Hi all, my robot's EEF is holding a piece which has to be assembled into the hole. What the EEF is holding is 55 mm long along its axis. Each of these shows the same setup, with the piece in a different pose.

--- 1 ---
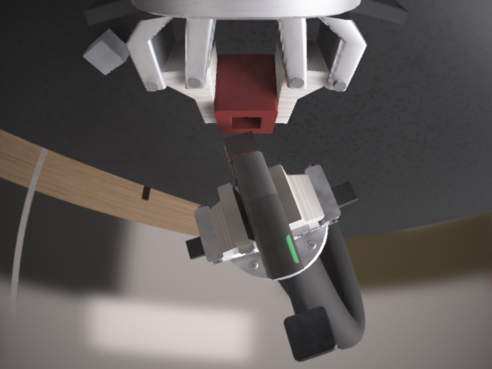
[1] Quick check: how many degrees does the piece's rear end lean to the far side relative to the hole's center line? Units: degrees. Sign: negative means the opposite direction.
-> -12.4
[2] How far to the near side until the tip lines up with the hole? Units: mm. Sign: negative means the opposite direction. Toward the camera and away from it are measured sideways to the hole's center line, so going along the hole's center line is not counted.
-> 4
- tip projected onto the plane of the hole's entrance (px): [238, 126]

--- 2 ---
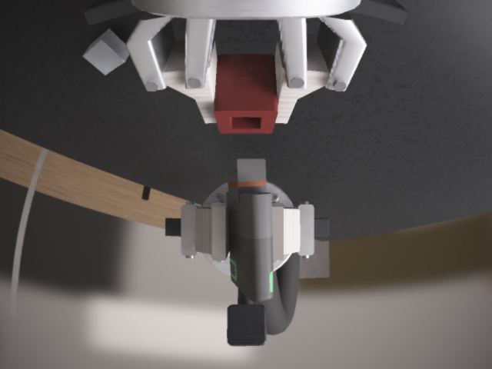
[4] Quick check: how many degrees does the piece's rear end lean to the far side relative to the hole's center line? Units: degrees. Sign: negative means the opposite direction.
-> 9.6
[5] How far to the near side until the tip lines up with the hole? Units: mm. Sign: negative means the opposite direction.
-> 4
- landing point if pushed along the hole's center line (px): [245, 127]

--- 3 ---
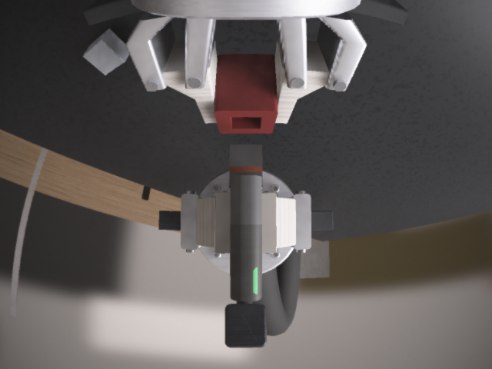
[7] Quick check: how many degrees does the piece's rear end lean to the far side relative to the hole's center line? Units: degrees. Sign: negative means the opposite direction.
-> 0.0
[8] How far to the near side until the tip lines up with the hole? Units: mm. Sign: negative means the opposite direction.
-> 0
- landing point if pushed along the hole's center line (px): [246, 123]
